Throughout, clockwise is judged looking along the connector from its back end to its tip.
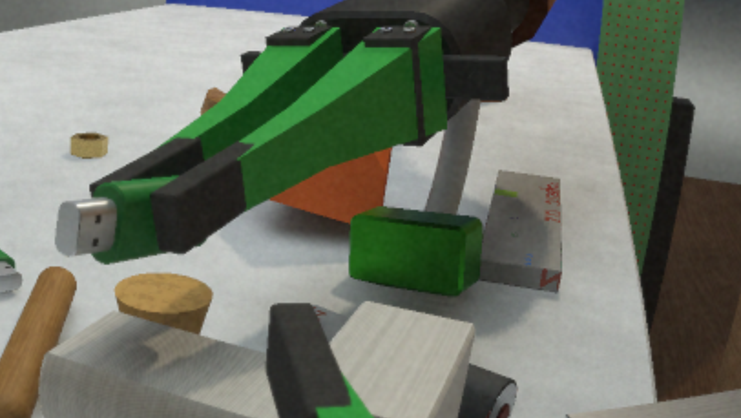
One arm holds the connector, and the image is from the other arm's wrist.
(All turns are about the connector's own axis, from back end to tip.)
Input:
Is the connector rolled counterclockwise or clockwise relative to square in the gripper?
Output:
counterclockwise
